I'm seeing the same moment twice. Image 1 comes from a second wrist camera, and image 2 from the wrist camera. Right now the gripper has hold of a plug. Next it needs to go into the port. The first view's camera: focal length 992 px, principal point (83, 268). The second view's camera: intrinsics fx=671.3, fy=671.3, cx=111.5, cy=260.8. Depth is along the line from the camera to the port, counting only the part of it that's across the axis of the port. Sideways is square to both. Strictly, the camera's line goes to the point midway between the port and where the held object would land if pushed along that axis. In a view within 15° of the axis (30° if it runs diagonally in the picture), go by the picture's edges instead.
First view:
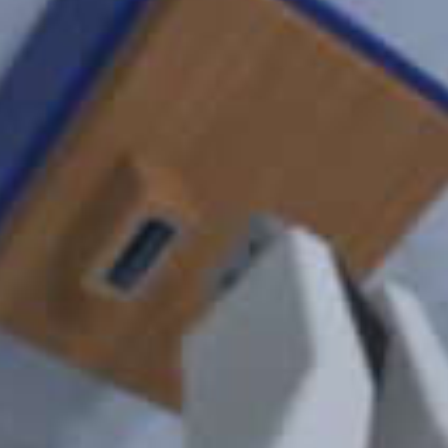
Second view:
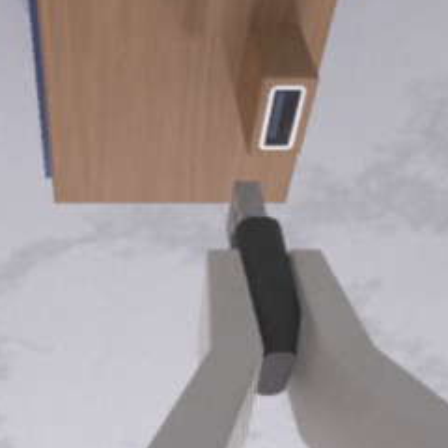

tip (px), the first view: (244, 250)
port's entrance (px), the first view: (138, 255)
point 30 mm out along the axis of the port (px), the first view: (177, 376)
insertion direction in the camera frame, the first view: [-0.10, -0.48, 0.87]
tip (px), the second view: (241, 204)
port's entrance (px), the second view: (281, 118)
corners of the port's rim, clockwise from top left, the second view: (274, 89), (302, 89), (288, 146), (263, 146)
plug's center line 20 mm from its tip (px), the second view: (257, 289)
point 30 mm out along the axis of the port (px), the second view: (316, 237)
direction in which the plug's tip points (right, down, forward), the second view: [0.00, -0.74, 0.67]
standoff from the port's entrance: 0.0106 m
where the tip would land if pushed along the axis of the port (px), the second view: (234, 167)
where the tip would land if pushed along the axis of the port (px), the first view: (225, 216)
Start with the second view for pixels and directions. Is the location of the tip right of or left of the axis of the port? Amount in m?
0.0104 m left
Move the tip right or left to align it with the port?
right
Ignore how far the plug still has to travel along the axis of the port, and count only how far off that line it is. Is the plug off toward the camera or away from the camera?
away from the camera
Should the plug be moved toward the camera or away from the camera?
toward the camera
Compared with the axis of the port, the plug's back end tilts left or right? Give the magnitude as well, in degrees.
0.0°
